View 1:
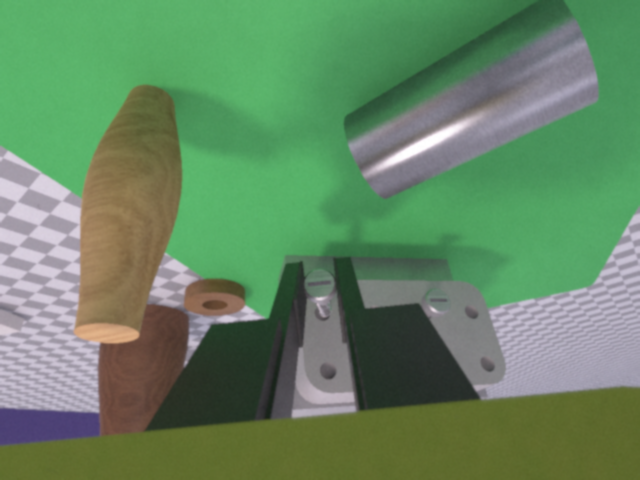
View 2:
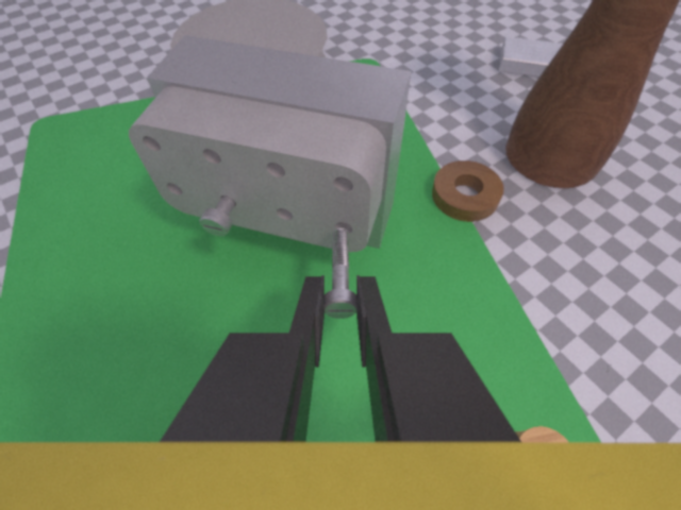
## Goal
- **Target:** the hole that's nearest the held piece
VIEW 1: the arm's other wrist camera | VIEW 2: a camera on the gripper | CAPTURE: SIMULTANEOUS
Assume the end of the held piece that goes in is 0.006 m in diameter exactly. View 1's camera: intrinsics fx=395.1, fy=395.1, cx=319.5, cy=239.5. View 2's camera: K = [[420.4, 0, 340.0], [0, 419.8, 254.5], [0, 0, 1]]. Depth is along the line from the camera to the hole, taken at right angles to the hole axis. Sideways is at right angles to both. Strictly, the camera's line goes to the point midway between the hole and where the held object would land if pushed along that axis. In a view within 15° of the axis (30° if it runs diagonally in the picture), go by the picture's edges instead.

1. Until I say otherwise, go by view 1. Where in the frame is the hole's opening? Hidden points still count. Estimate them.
(322, 313)
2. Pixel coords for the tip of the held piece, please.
(325, 310)
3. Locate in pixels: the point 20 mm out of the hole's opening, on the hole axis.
(333, 293)
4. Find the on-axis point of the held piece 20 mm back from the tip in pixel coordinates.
(322, 295)
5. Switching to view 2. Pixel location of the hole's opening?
(343, 227)
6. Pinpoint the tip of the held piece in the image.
(340, 232)
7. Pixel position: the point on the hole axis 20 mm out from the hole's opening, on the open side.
(327, 271)
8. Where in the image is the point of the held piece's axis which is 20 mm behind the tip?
(340, 275)
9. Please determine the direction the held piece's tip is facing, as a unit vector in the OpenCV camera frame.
[0.00, -0.78, 0.63]
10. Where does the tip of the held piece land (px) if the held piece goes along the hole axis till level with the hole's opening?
(342, 228)
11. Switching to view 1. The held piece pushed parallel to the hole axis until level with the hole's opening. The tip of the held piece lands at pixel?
(323, 311)
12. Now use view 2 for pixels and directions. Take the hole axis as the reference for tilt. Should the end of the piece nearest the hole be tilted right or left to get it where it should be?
right
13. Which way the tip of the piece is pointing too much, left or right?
It points too much to the left.
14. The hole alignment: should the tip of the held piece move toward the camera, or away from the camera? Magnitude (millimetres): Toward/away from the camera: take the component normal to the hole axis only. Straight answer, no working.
Toward, 0.8 mm
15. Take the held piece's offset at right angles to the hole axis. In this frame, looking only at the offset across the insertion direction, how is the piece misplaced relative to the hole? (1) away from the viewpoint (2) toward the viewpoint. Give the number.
1
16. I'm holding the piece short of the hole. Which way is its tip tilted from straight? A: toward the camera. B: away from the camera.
B
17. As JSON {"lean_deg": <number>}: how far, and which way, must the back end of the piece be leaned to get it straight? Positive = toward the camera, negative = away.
{"lean_deg": -10}
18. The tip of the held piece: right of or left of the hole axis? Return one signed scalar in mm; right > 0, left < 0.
-0.6
